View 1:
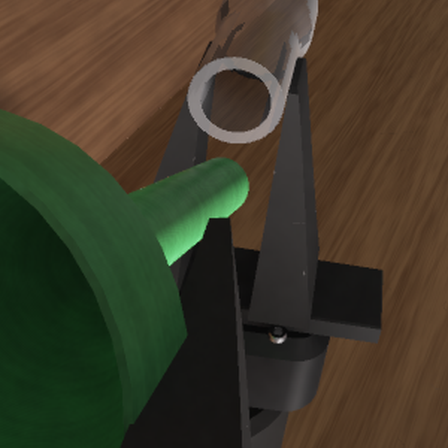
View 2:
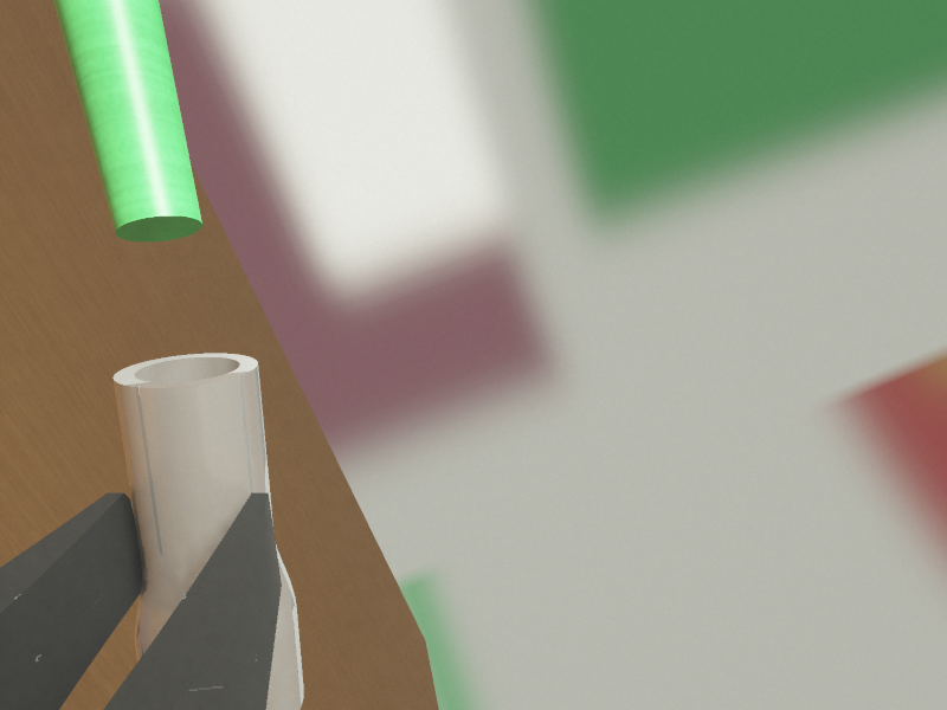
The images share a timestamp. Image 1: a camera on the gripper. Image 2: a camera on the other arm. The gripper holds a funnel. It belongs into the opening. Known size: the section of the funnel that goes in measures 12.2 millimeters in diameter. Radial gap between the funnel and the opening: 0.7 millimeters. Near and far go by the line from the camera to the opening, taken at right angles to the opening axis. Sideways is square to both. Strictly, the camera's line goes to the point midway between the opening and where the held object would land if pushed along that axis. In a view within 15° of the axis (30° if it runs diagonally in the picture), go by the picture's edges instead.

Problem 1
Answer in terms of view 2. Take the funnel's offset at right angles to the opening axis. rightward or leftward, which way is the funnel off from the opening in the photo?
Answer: leftward
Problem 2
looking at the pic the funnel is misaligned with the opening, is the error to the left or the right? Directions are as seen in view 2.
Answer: to the left
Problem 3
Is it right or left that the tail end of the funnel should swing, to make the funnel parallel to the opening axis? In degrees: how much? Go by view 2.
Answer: 5° right
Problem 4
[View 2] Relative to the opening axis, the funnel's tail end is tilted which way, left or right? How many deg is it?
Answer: 5° left
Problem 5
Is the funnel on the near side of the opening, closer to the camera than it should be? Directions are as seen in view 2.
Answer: Yes
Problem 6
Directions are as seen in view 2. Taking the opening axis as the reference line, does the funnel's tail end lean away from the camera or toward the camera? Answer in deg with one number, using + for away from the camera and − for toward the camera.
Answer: 21
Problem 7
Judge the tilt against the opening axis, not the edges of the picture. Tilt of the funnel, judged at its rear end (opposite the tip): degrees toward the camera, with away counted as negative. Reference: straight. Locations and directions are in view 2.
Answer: -21°
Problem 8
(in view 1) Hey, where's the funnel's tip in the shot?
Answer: (221, 185)
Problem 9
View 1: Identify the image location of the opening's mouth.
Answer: (236, 101)
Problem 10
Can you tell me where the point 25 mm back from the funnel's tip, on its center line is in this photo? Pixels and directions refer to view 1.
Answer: (155, 225)
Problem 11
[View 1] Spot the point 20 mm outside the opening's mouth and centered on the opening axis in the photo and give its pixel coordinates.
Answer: (216, 152)
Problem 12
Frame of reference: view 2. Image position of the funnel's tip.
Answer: (160, 229)
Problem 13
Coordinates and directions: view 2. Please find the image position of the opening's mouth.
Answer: (188, 368)
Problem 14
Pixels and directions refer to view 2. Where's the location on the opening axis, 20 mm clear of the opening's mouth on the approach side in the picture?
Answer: (171, 224)
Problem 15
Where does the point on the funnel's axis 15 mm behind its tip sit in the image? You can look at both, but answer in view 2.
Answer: (133, 113)
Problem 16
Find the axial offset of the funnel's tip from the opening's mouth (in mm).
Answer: 20
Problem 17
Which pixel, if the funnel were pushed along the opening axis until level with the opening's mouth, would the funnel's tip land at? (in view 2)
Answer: (179, 381)
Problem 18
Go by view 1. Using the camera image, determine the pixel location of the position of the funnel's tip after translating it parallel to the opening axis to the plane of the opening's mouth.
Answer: (240, 131)
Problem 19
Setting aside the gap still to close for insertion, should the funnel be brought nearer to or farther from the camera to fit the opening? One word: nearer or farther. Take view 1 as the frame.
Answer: nearer
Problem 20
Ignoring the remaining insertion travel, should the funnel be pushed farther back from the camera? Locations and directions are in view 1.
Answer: No.
